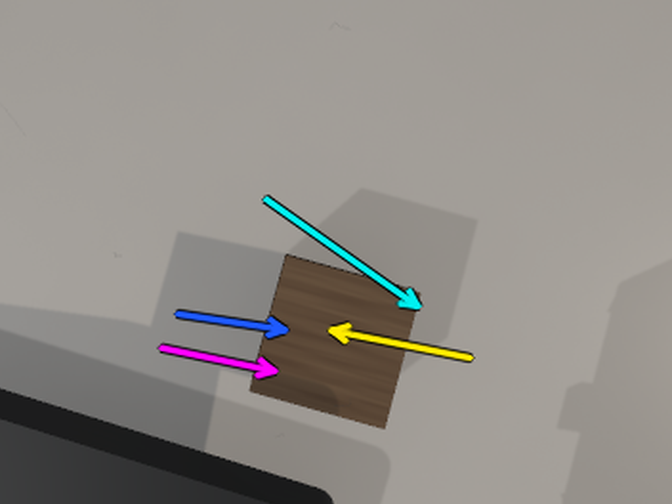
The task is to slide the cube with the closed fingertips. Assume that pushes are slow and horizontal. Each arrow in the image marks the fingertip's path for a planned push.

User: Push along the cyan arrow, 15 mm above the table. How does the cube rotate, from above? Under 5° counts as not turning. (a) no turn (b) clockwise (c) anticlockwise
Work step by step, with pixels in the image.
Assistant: The push goes from [266, 199] to [417, 306].
In the image, it goes mostly right.
The center of mass is at [330, 333].
The push's line passes above the center of mass.
Pushing right, above the center of mass, turns it clockwise.
Answer: b
